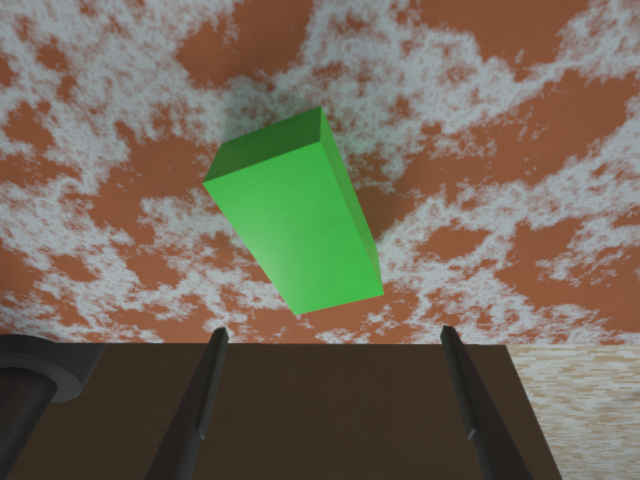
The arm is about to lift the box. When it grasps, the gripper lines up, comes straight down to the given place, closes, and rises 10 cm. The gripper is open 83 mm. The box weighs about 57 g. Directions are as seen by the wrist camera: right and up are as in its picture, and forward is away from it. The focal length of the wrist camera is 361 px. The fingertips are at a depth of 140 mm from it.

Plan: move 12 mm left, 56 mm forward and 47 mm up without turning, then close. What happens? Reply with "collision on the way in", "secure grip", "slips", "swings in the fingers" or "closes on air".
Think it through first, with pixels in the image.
Open fingertips: (231, 219) and (383, 217)
Their height above the table: 23 mm
Way in: clear.
The fingers overlap it by 16 mm from their tips.
Width at the pads: 62 mm
Once gripped, the pads press on it about 20° from head-on.
Weight: about 57 g
Center of mass: (306, 222), 6 mm horizontally from the middle of where it's gripped
The pads can hold that.
Answer: secure grip
